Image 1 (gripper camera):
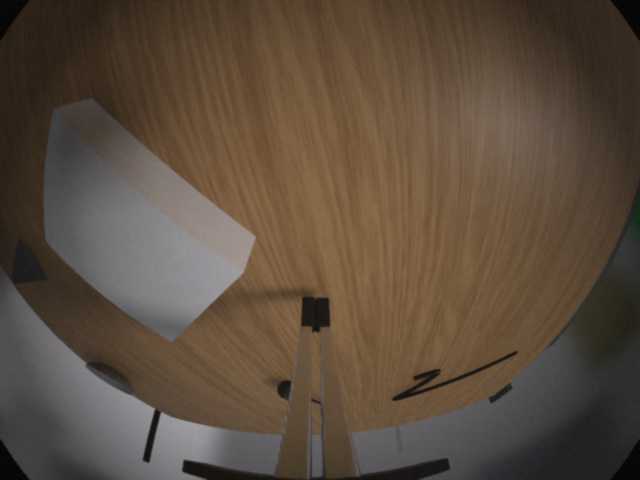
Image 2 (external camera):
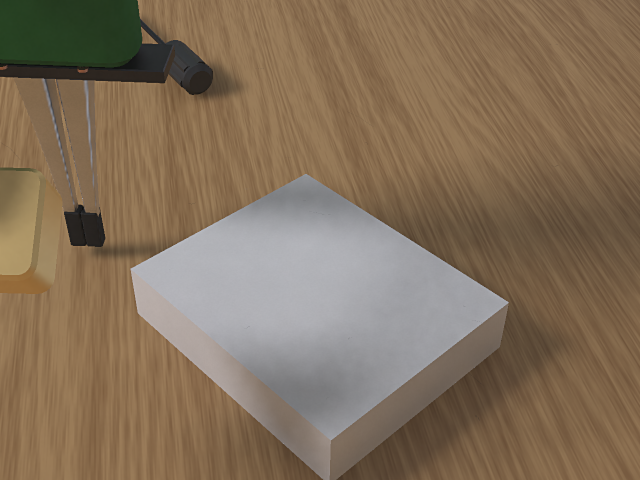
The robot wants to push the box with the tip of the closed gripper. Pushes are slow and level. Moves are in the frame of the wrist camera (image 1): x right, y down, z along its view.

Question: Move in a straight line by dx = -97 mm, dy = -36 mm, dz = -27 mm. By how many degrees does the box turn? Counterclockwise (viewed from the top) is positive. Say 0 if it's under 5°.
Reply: 0

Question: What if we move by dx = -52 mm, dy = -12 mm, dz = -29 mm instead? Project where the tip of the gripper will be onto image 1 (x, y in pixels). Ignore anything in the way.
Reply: (214, 287)
